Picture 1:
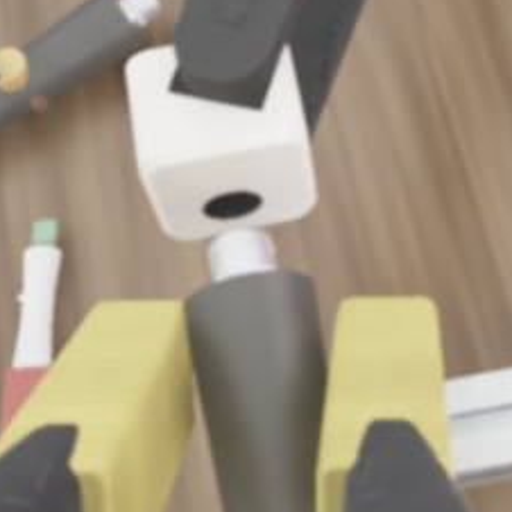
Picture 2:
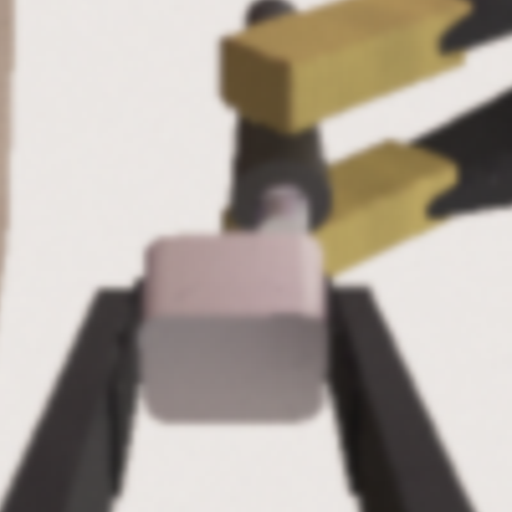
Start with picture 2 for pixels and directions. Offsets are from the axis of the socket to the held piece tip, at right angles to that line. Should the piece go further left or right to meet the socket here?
left
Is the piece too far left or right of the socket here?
right
